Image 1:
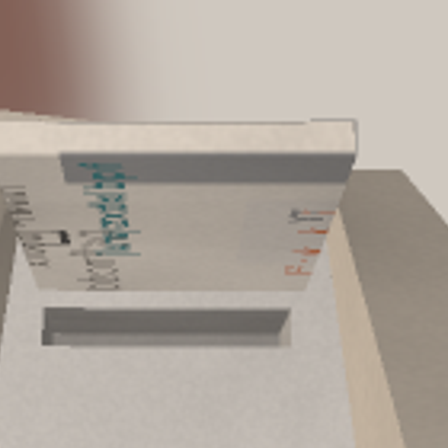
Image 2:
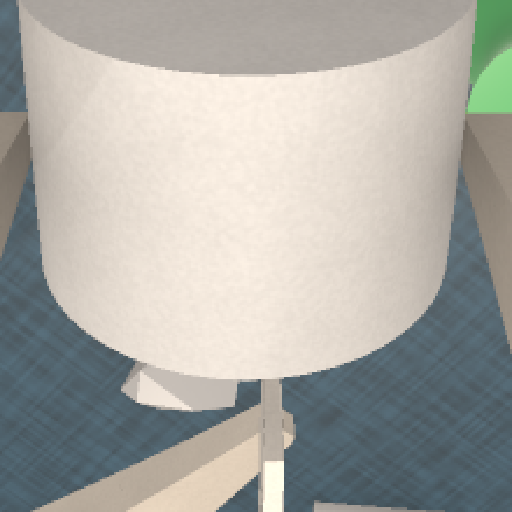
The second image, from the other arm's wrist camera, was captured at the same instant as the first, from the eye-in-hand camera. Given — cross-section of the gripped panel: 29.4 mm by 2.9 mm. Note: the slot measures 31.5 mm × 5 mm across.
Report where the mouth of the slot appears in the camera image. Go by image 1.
(167, 328)
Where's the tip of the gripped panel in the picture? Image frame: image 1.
(171, 279)
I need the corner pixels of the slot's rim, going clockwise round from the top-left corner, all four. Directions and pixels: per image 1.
(43, 307), (291, 308), (291, 347), (41, 345)
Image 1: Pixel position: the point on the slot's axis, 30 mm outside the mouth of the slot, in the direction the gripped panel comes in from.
(169, 281)
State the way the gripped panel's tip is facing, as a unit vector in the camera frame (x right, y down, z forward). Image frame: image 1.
[0.08, 0.41, 0.91]
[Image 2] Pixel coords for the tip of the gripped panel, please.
(272, 392)
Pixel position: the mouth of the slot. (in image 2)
(270, 264)
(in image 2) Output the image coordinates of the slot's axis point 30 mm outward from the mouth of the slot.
(263, 413)
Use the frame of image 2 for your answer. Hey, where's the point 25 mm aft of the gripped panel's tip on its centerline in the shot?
(269, 496)
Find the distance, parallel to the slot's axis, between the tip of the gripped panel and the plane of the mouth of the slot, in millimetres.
26 mm
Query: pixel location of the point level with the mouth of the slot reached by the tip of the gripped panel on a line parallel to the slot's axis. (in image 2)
(278, 262)
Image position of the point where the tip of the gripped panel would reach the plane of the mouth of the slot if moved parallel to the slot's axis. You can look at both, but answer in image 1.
(169, 319)
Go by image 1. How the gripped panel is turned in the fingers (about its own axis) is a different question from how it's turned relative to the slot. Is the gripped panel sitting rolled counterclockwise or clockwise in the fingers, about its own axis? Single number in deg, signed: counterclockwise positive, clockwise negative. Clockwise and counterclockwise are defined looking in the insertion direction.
0.0
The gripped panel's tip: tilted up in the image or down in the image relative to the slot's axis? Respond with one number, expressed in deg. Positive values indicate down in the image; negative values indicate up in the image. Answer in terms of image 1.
1.3
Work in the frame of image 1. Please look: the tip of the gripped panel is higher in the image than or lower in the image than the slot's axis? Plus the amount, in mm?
higher, 1 mm
